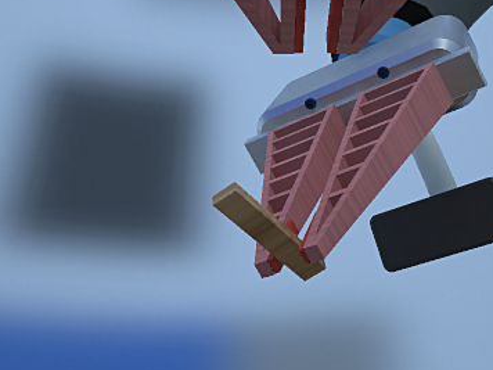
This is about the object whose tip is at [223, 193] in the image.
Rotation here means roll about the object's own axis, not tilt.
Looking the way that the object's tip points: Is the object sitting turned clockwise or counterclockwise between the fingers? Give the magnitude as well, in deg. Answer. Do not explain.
12° clockwise
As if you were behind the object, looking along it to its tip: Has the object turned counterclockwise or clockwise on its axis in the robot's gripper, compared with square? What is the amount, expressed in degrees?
12° clockwise
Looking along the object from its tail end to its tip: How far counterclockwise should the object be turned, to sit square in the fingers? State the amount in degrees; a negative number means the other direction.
12
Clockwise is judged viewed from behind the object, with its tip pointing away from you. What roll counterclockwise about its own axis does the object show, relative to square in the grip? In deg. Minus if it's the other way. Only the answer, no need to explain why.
-12
